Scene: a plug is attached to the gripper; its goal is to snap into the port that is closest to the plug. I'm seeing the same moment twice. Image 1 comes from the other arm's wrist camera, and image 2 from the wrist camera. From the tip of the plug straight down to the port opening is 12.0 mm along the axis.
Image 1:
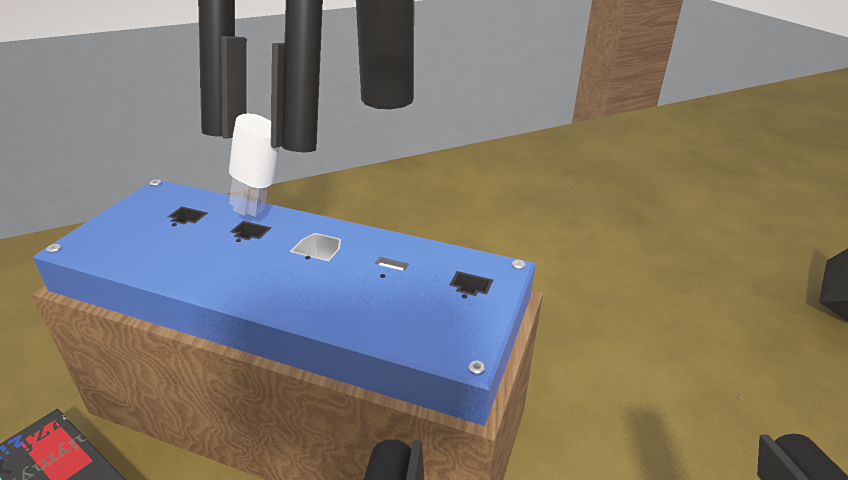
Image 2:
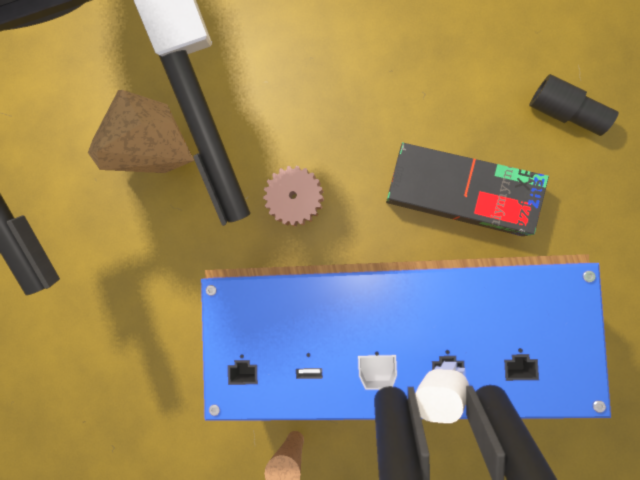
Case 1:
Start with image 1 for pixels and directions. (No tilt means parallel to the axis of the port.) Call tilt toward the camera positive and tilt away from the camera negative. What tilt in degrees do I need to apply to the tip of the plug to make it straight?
+11°

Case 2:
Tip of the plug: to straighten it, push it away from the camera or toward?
Toward

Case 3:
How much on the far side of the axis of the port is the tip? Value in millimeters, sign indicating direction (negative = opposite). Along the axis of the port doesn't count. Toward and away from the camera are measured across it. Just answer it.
-2
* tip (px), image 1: (246, 206)
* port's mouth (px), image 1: (250, 229)
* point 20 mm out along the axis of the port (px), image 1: (242, 186)
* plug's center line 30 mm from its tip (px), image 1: (256, 143)
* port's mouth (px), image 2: (448, 371)
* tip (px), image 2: (451, 375)
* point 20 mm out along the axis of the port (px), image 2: (458, 383)
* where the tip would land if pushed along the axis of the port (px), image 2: (445, 368)
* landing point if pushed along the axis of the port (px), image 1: (251, 232)
